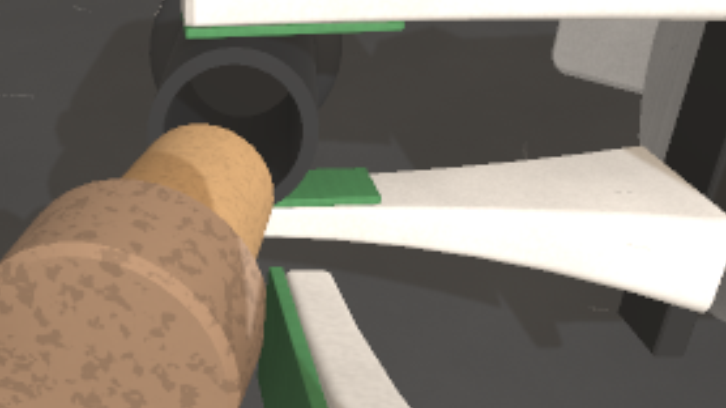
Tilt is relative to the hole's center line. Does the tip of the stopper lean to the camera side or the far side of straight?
It leans to the camera side, by 5°.
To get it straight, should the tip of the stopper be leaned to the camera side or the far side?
Lean it 5° to the far side.
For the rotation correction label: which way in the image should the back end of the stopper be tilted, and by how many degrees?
Right, 10°
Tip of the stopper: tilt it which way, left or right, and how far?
10° to the left
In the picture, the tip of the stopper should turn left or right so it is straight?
left
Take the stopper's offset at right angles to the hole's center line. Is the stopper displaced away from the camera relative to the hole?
No
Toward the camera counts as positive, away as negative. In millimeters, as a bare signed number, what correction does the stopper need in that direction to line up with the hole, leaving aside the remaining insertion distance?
-0.8
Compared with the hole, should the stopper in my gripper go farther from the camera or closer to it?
It should go farther from the camera.
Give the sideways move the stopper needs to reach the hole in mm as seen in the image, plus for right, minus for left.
+2.6 mm
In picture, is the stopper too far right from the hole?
No
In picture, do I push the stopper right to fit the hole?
Yes
